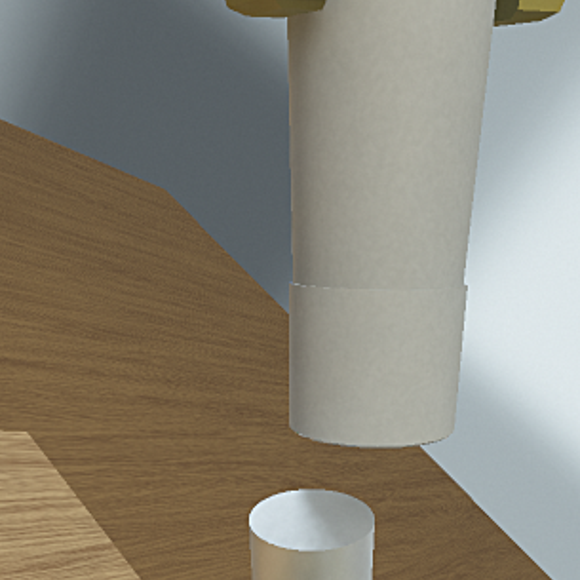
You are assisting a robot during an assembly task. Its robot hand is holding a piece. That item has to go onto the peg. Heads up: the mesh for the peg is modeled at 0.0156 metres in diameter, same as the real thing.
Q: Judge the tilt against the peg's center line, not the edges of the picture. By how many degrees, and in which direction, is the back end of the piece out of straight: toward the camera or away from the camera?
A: 8°, away from the camera
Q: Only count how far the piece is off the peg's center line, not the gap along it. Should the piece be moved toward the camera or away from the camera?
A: toward the camera
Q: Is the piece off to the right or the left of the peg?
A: It's off to the right.
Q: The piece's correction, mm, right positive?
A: -7 mm
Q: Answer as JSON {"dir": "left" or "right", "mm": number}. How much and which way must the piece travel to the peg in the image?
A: {"dir": "left", "mm": 7}
